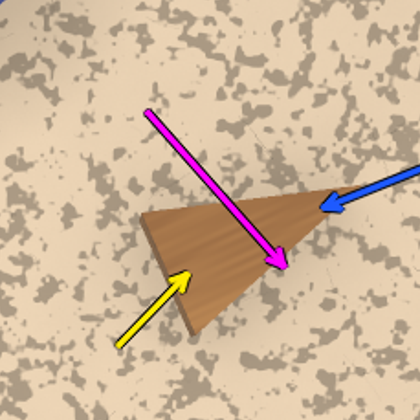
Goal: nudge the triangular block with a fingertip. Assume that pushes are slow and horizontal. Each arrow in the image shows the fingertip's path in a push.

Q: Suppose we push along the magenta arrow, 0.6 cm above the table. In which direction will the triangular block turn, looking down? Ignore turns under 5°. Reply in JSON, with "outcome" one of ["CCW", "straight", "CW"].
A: {"outcome": "CW"}
